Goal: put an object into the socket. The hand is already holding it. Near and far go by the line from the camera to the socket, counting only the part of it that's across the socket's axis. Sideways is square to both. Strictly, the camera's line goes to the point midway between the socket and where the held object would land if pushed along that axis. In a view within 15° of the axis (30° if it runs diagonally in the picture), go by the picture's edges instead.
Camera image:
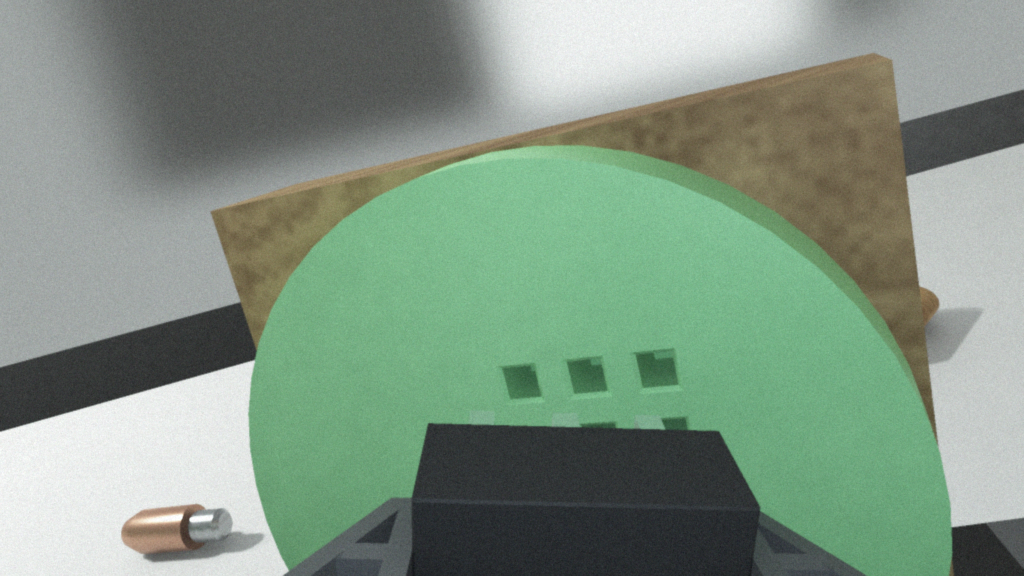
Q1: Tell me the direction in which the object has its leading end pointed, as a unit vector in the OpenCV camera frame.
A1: [0.00, -0.29, 0.96]

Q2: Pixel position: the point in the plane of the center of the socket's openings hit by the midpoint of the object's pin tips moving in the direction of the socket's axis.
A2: [592, 405]

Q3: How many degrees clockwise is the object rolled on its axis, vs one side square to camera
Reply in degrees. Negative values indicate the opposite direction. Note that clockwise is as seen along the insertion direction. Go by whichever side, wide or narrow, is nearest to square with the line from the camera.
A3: 9

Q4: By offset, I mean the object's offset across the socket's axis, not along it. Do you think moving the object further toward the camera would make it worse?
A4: Yes

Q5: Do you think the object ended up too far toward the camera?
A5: Yes

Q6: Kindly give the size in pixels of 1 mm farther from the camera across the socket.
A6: 5.1

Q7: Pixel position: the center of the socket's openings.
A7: [593, 410]

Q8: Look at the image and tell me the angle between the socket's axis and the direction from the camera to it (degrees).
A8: 30

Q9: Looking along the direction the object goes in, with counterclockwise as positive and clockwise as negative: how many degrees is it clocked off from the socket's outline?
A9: -16°

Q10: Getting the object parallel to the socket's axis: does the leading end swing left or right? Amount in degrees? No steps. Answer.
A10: 17° right

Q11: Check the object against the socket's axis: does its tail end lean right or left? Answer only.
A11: Right

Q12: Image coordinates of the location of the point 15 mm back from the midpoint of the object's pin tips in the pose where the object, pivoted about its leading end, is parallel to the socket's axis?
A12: [531, 517]

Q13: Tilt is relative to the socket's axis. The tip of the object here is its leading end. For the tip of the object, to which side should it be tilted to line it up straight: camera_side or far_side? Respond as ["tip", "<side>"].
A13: ["tip", "camera_side"]

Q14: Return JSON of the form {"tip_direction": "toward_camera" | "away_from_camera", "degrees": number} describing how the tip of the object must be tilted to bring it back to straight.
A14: {"tip_direction": "toward_camera", "degrees": 9}

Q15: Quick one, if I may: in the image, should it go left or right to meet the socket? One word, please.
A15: right

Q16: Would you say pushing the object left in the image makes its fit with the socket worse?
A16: Yes

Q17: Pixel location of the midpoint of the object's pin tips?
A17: [562, 460]

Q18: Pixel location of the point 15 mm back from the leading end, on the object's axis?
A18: [569, 518]
